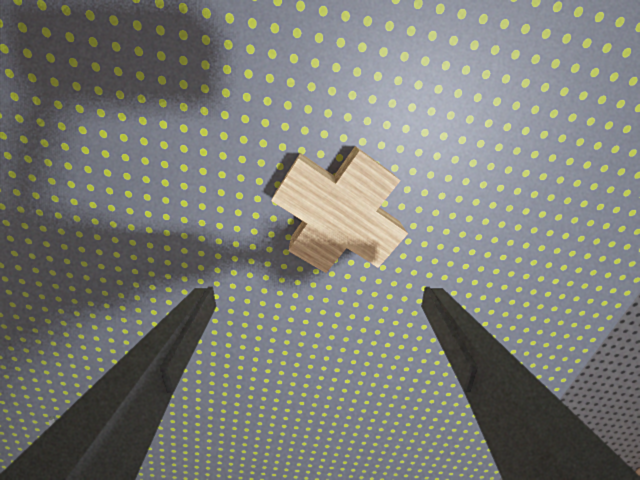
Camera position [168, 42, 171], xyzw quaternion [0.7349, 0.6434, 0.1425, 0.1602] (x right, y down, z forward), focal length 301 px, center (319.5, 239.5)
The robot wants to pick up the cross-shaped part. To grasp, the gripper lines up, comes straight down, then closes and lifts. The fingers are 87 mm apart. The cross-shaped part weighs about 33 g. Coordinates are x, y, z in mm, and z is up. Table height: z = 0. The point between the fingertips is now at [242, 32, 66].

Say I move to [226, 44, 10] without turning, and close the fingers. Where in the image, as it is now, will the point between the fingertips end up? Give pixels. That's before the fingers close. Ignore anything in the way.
[335, 213]

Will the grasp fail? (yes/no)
no
